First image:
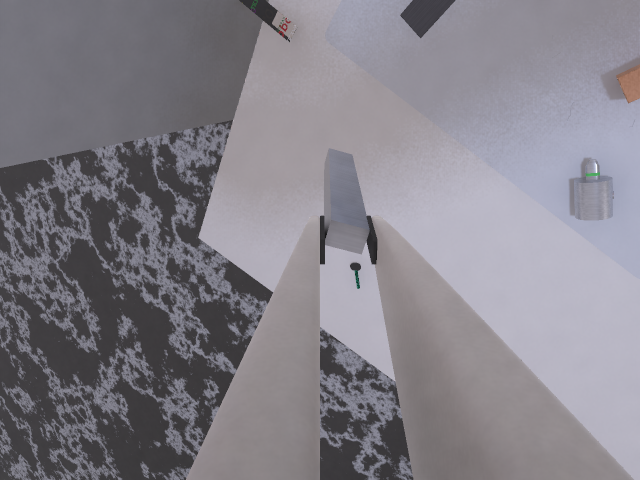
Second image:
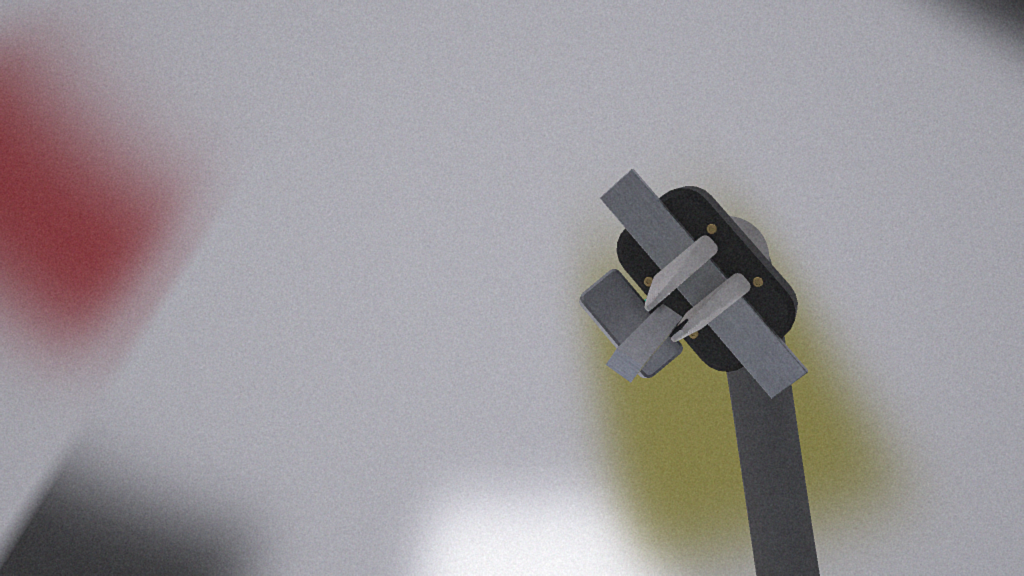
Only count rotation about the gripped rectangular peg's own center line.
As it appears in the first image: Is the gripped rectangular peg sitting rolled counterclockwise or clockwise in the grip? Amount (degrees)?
Clockwise, 15°

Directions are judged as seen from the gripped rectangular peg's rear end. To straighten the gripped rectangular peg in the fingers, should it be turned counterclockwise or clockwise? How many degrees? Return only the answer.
Counterclockwise, 15°

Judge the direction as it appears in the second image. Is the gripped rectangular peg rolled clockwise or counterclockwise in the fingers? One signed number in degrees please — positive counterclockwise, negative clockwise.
15

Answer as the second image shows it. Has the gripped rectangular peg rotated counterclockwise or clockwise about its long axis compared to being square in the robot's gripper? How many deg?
Counterclockwise, 15°
